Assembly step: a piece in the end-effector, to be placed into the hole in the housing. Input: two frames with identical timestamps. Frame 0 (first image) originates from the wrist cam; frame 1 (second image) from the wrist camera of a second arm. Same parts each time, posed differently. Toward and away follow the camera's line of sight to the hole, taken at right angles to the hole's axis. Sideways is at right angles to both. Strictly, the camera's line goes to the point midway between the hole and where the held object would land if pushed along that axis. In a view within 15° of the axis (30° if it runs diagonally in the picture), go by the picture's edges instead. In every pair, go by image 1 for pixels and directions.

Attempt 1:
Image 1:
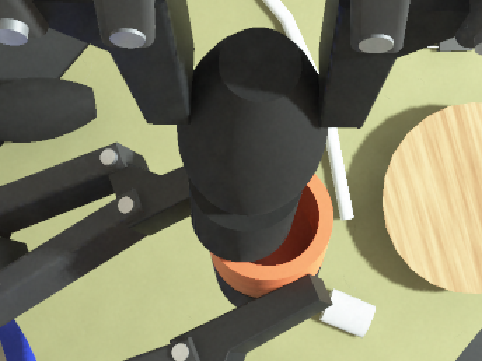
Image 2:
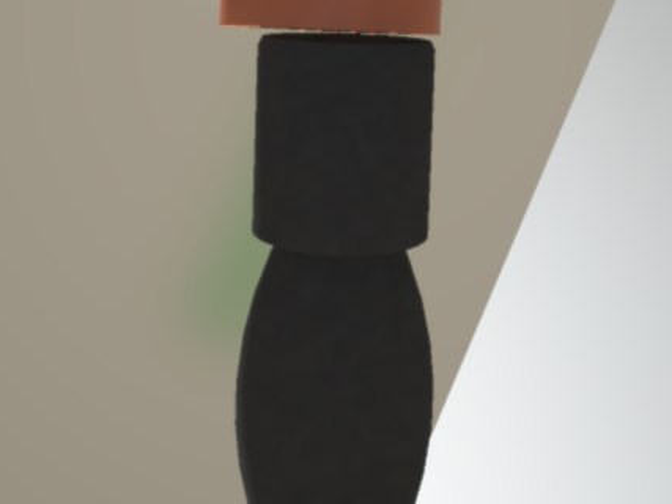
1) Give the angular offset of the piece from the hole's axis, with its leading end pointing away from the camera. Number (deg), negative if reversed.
-2
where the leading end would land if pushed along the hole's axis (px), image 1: (241, 215)

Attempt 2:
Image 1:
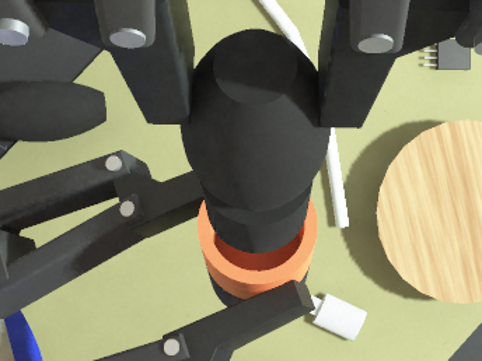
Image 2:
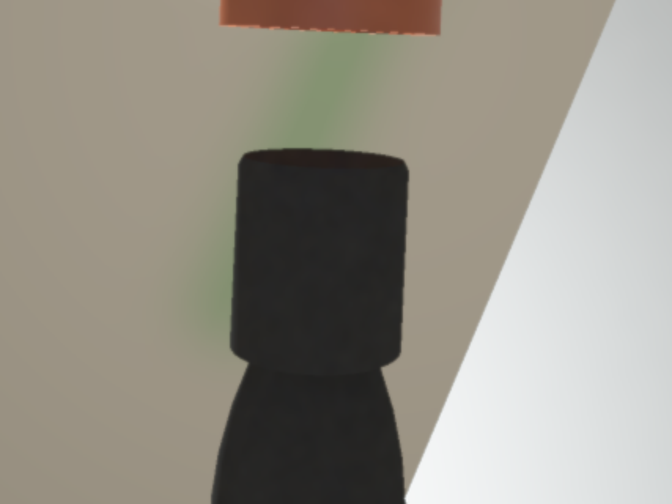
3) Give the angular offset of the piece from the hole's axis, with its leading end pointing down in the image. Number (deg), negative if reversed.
0
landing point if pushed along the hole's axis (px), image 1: (257, 224)

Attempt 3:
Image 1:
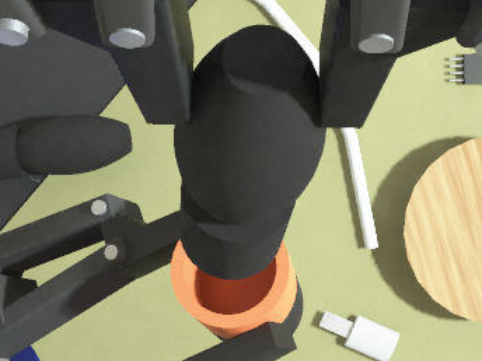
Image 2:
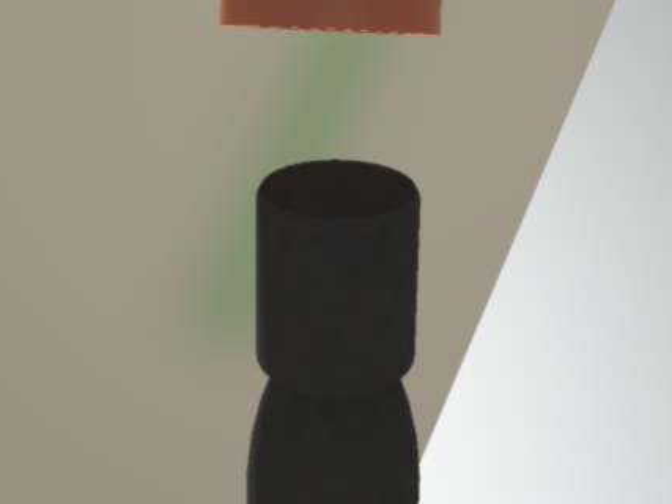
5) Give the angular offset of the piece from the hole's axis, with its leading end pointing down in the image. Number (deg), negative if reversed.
6
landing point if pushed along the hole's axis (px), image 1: (243, 254)

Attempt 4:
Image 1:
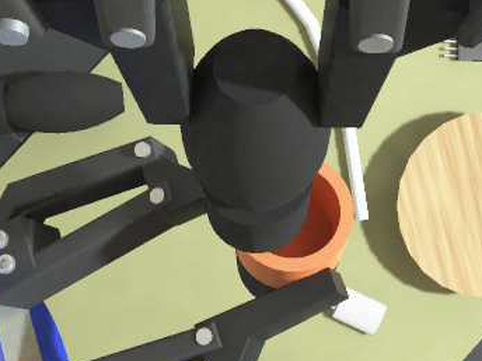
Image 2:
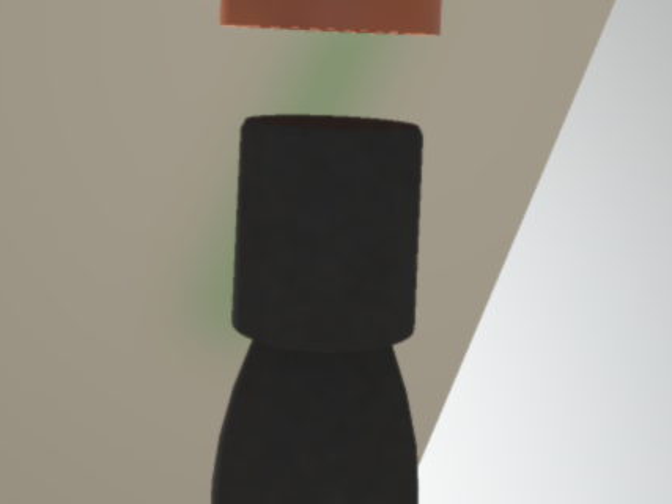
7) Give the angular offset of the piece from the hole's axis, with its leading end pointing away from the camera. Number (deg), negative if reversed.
0
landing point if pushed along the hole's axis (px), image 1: (257, 218)

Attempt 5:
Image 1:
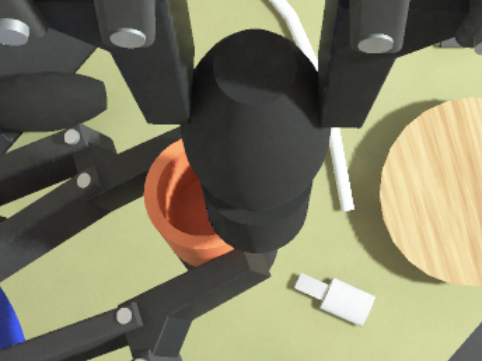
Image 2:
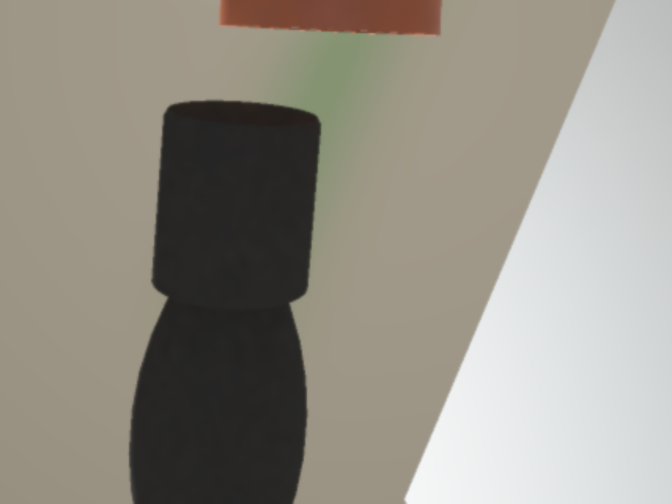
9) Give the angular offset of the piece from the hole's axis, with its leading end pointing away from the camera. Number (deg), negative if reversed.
2
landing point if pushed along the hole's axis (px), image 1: (261, 220)

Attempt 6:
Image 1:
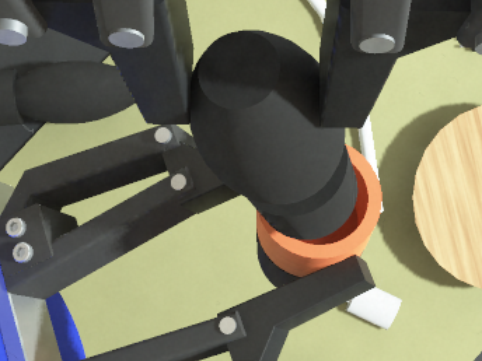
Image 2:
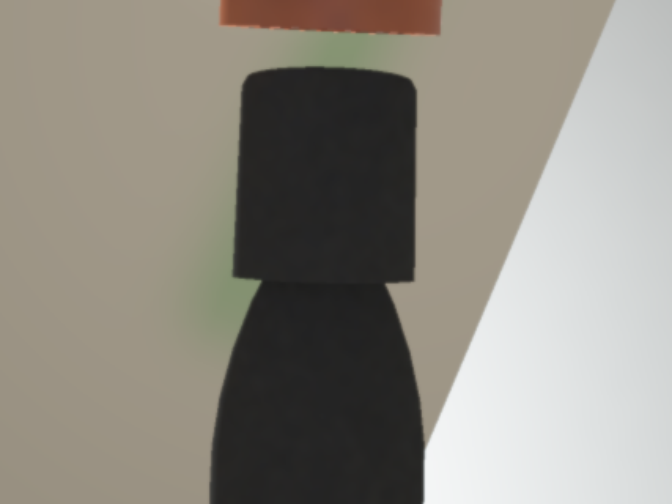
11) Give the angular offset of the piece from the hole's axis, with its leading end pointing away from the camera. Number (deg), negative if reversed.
5
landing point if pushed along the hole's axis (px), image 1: (306, 199)
